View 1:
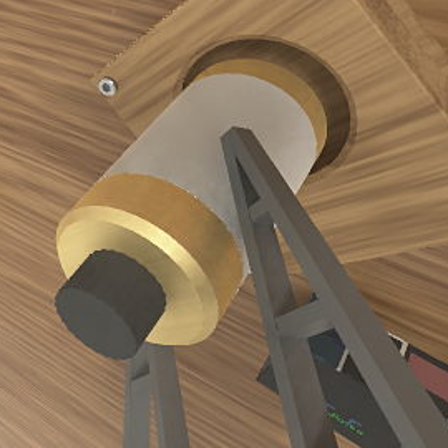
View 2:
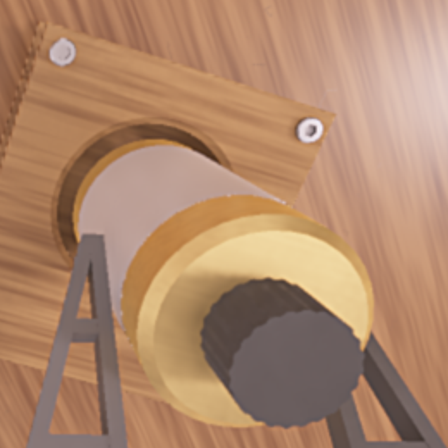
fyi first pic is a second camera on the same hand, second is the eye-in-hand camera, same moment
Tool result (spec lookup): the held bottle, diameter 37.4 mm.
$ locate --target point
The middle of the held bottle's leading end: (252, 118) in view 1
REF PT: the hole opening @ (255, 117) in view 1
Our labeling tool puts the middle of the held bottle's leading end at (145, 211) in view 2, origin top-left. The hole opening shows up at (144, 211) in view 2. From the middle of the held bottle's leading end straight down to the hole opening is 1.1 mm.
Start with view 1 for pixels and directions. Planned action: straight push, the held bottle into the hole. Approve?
Yes. It's lined up and straight, so slide it straight in.
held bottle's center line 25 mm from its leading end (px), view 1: (213, 168)
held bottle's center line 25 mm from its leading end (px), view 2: (175, 242)
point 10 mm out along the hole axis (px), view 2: (154, 222)
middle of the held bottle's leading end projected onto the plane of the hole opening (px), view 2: (144, 209)
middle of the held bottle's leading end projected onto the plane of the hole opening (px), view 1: (254, 116)
